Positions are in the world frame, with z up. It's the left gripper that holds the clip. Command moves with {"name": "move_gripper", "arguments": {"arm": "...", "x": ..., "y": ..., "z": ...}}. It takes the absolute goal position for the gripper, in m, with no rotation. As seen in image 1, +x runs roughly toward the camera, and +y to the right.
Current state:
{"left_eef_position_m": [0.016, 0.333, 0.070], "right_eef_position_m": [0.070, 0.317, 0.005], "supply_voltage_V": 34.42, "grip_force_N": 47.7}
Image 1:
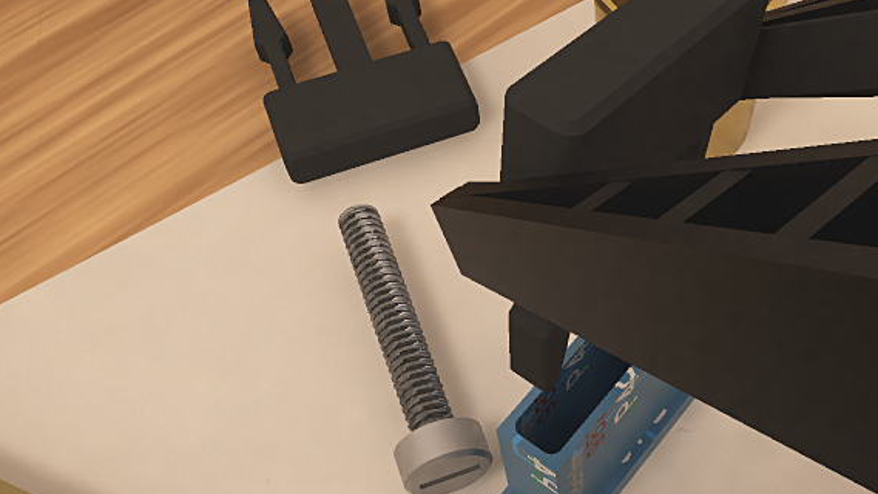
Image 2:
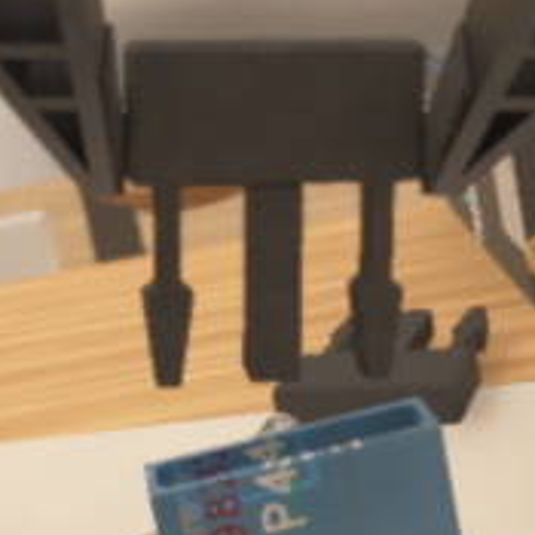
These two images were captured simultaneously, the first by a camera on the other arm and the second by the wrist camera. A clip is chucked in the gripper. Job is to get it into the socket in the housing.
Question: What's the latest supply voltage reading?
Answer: 34.42 V
